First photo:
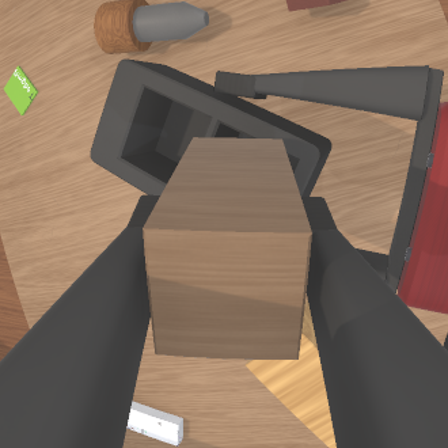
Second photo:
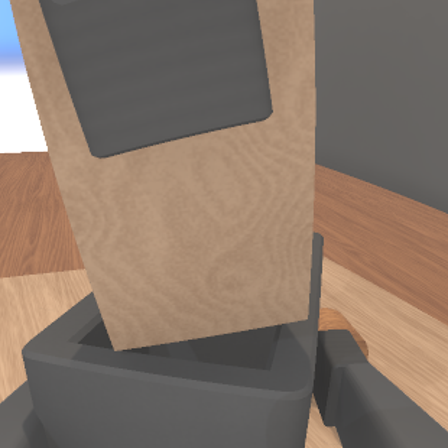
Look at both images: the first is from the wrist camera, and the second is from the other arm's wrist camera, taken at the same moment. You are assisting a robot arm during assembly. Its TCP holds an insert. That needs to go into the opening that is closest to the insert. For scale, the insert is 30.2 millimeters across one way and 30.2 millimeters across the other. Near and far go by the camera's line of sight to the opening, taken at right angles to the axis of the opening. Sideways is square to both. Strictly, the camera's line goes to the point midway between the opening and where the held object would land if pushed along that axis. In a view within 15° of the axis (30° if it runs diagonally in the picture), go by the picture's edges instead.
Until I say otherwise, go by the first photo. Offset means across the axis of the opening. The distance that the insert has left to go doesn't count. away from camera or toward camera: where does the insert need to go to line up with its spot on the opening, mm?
away from camera, 2.1 mm

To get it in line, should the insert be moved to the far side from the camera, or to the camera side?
To the far side from the camera, 2.1 mm.

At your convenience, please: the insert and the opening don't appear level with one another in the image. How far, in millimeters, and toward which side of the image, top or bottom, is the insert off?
Toward the top, 0.6 mm

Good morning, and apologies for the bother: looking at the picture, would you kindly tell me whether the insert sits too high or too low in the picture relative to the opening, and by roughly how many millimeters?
Too high, by 0.6 mm

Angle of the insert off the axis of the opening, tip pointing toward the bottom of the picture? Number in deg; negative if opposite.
-16

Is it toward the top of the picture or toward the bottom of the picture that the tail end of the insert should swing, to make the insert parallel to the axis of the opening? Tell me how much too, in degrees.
Up, 16 deg

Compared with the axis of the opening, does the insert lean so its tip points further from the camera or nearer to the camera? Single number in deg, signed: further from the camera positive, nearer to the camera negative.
13

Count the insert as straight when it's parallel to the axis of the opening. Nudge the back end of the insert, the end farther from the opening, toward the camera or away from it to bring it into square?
Away from it

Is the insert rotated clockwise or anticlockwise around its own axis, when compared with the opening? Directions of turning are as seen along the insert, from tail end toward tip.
Anticlockwise

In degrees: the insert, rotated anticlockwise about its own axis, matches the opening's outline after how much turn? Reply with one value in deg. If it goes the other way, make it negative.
-21

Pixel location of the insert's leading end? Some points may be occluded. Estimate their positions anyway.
[237, 179]

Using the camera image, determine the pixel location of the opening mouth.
[240, 180]

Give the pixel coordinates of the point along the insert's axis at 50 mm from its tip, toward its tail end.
[231, 246]

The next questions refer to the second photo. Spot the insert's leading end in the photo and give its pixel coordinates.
[200, 276]

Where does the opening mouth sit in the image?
[191, 312]

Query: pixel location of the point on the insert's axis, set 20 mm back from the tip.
[186, 176]

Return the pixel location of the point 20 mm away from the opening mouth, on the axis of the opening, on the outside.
[190, 206]

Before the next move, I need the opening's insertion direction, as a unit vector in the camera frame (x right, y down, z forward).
[0.00, 0.94, 0.34]

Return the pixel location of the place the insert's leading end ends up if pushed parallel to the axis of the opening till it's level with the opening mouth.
[201, 315]

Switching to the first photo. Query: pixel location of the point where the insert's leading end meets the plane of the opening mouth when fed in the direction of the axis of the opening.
[244, 176]
